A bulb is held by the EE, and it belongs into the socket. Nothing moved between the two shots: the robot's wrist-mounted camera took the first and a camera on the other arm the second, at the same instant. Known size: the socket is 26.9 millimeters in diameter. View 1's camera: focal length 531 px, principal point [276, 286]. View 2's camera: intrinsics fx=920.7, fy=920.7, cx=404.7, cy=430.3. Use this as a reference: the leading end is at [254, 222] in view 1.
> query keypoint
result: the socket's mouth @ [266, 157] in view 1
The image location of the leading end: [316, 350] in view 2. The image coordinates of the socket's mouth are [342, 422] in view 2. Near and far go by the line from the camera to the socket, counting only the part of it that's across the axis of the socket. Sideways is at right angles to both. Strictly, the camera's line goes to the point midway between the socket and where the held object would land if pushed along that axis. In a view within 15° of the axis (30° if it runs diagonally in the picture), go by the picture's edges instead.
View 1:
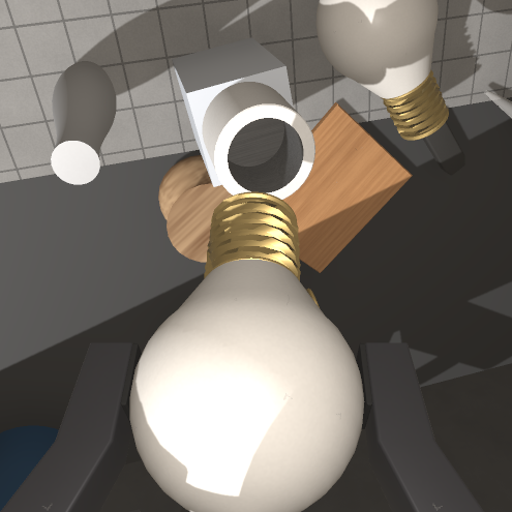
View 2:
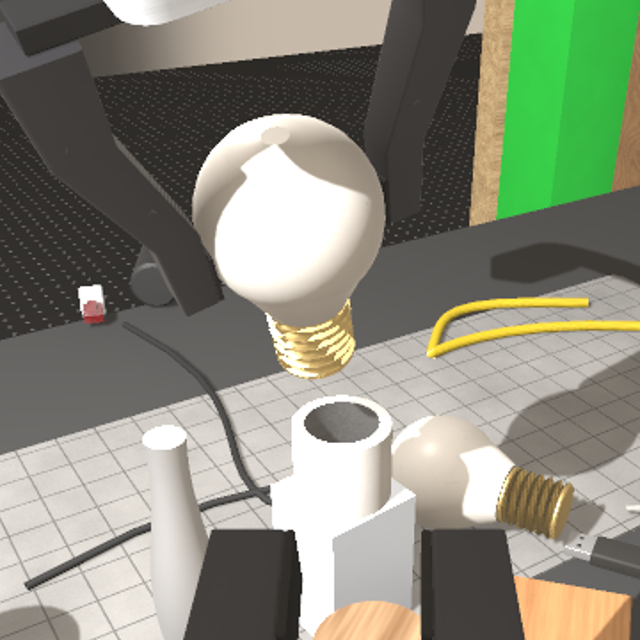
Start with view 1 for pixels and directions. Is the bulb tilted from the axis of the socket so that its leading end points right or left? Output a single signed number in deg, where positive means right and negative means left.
20
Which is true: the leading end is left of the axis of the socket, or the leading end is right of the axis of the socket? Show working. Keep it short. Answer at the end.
Leading end at [254, 222], socket at [266, 157]
Gap along the axis ≈ 34.9 mm
Pushed straight in, it lands at [233, 177]
Its miss has a component of 38.6 px left
Scale that way ≈ 2.91 px/mm
Offset = 38.6 / 2.91 = 13.3 mm
Answer: left
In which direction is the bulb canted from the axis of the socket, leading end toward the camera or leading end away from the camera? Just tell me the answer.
toward
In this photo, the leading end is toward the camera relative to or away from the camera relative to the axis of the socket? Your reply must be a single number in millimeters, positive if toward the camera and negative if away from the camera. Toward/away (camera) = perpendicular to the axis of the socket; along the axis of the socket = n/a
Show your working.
View 1: leading end at [254, 222], socket at [266, 157]
View 2: leading end at [316, 350], socket at [342, 422]
Let g be the gap along the axis, d the offset away from view 1's camera, and s the offset to the right in view 1
s ≈ -13.3 mm
In view 1 it looks 13.7 mm out along the axis: 0.41 g + 0.91 d + 0.08 s = 13.7
In view 2 it looks 23.2 mm out along the axis: 0.83 g - 0.34 d + 0.43 s = 23.2
Solving: g = 35.0 mm, d = 0.4 mm
Answer: -0.4
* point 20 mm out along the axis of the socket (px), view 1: [280, 179]
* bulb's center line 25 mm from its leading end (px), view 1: [252, 289]
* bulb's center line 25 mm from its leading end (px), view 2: [305, 296]
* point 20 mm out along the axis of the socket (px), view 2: [341, 373]
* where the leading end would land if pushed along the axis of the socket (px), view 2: [318, 439]
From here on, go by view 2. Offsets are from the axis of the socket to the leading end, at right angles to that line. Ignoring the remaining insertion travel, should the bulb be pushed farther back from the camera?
Yes.
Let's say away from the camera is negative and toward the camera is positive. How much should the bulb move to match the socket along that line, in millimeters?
-10.5 mm
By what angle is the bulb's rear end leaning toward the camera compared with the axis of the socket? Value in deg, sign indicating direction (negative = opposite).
21
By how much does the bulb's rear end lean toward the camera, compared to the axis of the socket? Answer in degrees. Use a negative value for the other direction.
21
